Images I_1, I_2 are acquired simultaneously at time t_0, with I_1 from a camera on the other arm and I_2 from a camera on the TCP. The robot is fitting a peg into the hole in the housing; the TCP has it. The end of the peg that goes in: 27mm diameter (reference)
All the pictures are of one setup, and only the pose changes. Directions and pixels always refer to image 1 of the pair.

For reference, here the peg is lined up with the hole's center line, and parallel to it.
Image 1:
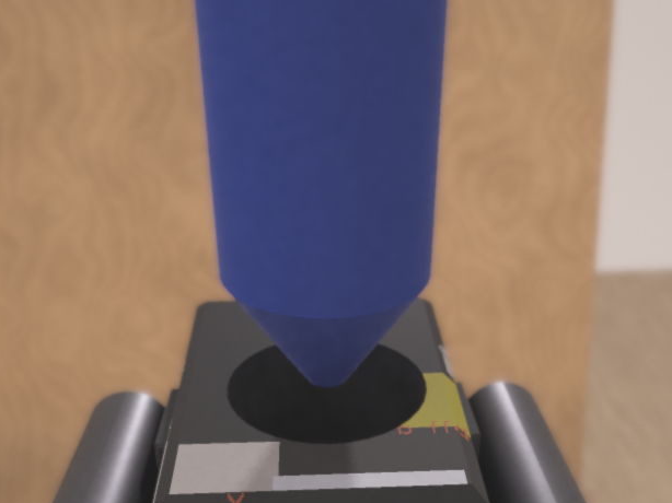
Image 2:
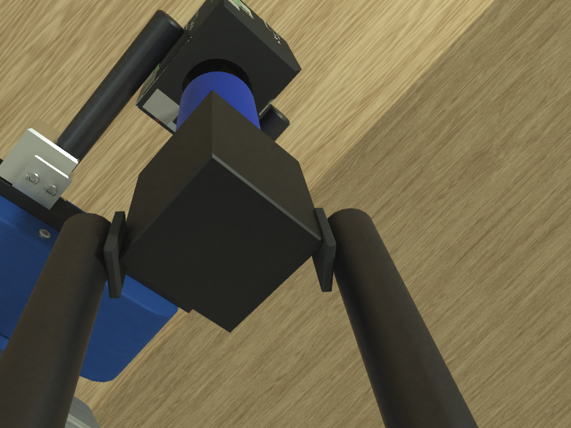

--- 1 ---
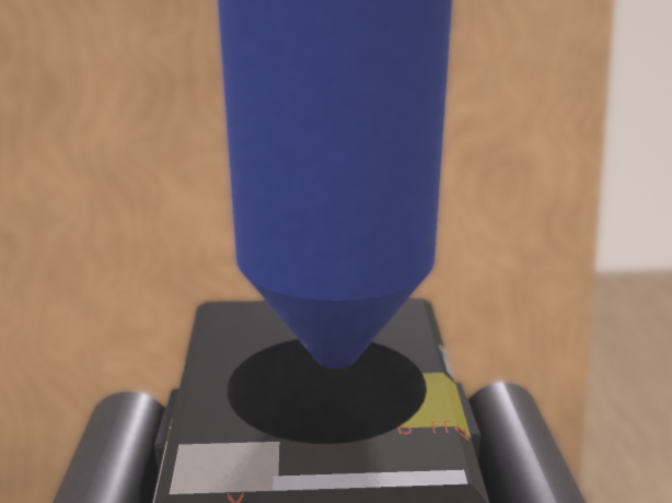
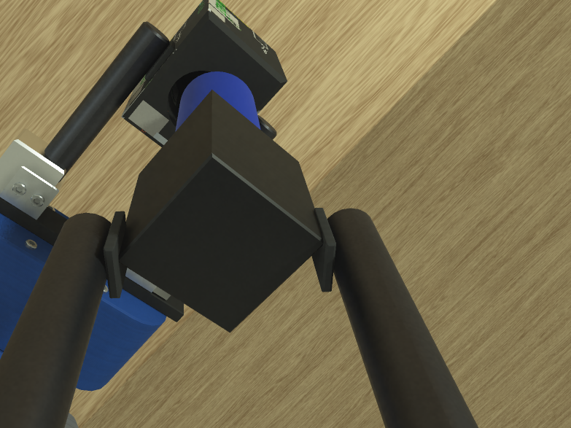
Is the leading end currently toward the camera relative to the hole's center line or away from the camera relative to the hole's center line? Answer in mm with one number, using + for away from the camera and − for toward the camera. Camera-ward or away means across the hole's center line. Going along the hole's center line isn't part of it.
+7
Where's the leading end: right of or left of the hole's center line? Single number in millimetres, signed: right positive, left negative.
+1
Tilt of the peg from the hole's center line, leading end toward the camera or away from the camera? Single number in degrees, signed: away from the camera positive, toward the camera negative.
0
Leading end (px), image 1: [336, 358]
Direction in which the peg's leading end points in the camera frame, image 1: [-0.03, 0.84, 0.54]
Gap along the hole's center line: 0 mm
